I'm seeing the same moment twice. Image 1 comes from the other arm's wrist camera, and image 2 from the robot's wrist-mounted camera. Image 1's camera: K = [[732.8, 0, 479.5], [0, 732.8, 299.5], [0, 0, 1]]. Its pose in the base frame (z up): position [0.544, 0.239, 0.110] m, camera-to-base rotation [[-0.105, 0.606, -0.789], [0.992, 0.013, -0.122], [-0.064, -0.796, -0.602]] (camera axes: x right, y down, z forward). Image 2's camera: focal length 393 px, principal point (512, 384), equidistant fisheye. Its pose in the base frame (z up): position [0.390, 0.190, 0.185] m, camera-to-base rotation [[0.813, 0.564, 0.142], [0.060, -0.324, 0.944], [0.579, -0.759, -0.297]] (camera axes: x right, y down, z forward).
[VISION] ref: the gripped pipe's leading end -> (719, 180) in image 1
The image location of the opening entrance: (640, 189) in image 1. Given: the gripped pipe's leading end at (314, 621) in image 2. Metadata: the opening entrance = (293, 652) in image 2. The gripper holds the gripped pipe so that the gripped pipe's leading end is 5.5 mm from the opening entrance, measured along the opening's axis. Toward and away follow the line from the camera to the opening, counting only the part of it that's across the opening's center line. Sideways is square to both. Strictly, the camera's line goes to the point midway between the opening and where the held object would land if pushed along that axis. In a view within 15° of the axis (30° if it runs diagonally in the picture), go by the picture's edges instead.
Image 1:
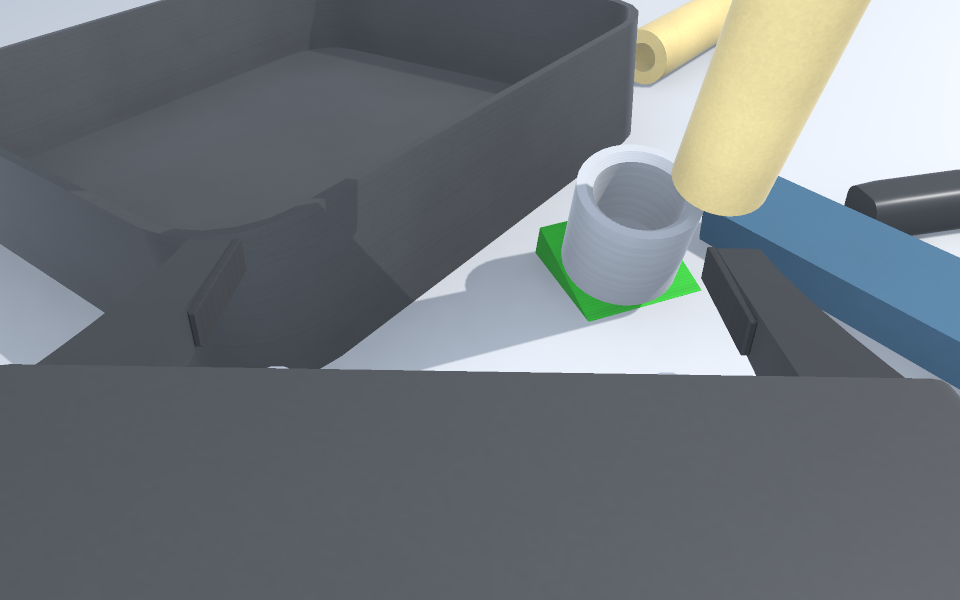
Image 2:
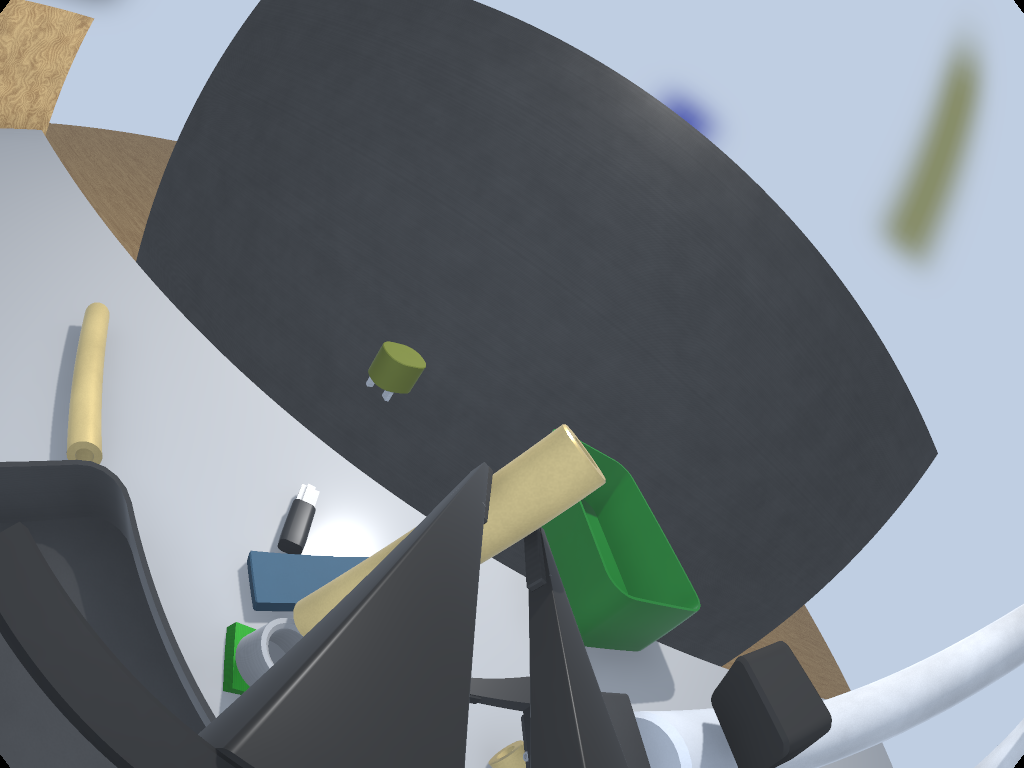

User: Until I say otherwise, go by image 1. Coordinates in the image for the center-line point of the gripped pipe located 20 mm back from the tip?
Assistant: (751, 107)

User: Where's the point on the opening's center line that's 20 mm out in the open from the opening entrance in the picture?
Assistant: (663, 120)

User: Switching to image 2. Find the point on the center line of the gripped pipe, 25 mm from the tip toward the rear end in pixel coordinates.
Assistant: (351, 601)

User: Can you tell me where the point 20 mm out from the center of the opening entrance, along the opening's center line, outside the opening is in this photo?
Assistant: (321, 639)

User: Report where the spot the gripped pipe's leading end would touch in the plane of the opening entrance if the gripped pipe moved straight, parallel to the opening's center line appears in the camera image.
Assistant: (307, 625)

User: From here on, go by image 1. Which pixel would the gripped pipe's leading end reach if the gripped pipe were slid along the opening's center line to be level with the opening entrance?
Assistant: (711, 197)

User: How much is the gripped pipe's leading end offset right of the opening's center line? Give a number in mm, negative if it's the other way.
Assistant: +15.2

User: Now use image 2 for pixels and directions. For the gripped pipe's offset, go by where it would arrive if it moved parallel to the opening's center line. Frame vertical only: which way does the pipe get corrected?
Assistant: Toward the bottom

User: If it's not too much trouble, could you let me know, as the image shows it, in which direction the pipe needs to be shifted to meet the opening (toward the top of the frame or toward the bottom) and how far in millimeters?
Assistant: Toward the bottom of the frame, 7.3 mm
